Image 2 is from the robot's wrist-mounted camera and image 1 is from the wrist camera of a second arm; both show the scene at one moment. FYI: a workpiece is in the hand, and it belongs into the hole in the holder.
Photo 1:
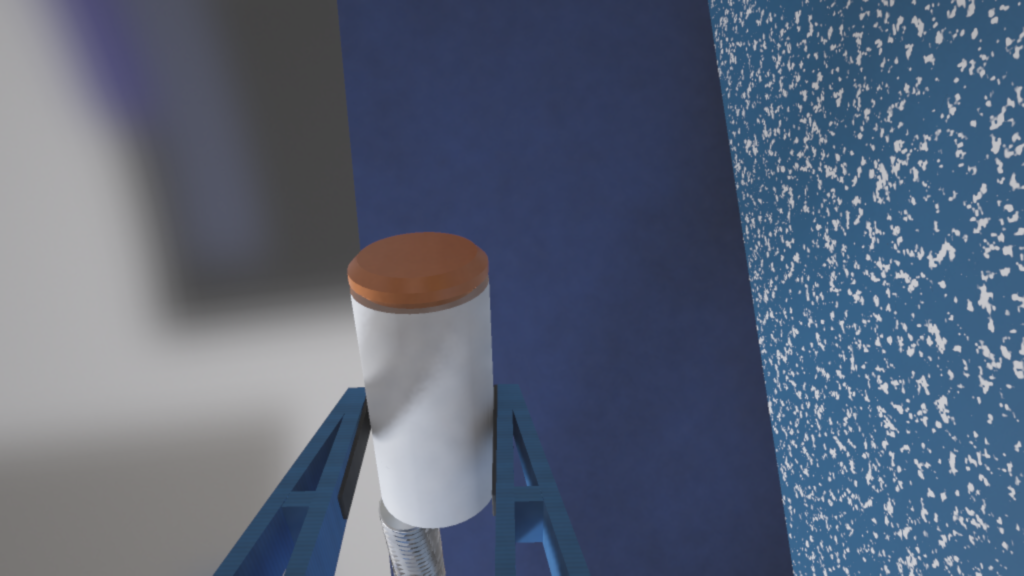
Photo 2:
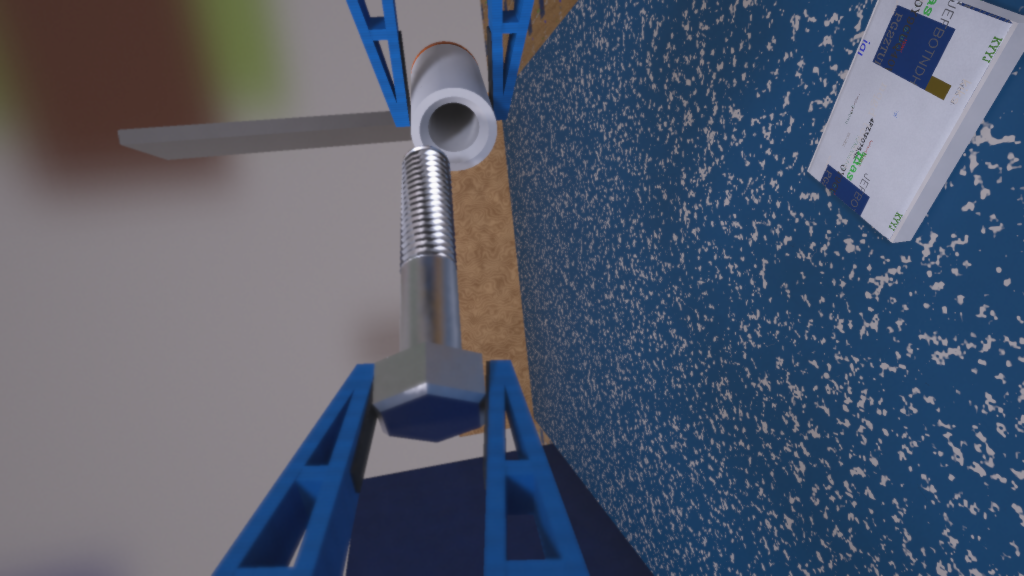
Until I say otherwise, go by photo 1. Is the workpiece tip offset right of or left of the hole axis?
left
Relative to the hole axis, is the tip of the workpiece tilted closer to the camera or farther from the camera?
closer
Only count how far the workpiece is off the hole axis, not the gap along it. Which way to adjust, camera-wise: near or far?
Near.
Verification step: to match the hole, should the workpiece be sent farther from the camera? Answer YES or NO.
NO
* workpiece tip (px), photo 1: (406, 504)
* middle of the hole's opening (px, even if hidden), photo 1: (439, 481)
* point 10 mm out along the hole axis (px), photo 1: (443, 526)
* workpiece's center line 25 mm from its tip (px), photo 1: (419, 568)
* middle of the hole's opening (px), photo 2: (454, 131)
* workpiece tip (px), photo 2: (426, 163)
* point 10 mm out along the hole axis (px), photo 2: (457, 149)
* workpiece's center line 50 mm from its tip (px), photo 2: (431, 376)
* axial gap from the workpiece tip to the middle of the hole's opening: 8.1 mm
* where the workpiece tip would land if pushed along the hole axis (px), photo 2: (425, 148)
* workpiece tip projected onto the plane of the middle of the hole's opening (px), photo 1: (402, 468)
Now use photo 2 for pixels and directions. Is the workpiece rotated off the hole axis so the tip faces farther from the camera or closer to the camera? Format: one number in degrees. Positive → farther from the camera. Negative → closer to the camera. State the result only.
-15
